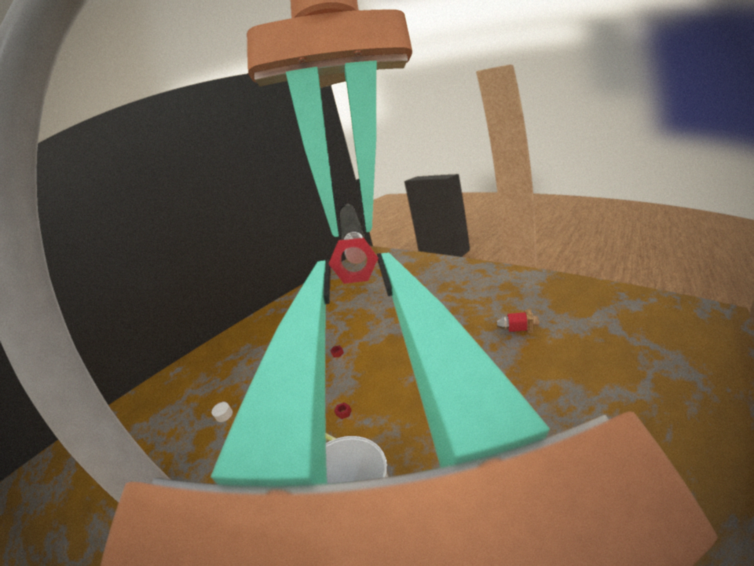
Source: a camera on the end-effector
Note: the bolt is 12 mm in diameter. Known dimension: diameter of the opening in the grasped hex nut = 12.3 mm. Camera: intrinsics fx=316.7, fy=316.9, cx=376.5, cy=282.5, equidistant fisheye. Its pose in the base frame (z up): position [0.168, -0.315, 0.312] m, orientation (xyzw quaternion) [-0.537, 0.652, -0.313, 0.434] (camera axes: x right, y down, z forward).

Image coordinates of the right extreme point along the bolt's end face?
(367, 251)

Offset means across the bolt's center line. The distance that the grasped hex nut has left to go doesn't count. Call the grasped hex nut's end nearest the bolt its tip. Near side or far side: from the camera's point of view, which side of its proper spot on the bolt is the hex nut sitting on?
Near side

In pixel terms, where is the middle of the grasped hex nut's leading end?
(354, 258)

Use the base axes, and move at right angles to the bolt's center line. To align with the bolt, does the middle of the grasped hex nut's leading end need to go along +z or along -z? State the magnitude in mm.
0.9 mm -z

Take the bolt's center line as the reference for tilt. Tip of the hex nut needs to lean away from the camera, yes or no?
No

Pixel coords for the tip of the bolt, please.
(356, 253)

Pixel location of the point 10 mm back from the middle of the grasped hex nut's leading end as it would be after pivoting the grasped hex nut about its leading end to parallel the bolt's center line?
(355, 265)

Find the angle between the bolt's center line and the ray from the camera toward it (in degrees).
17

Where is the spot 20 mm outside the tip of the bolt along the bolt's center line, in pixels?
(359, 266)

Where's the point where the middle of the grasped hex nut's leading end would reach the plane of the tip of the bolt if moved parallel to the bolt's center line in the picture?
(352, 252)

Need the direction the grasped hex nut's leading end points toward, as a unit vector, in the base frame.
[0.96, 0.06, -0.27]

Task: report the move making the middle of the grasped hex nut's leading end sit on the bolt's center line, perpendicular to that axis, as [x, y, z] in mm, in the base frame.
[0.1, -1.7, -0.9]

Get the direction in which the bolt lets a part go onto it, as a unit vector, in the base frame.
[1.00, 0.09, -0.03]

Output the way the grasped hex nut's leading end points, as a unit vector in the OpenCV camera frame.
[-0.04, -0.17, 0.99]

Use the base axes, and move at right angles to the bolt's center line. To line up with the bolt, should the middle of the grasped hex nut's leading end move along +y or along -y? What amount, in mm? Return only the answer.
1.7 mm -y

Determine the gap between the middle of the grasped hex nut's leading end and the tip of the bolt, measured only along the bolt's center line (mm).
10.6
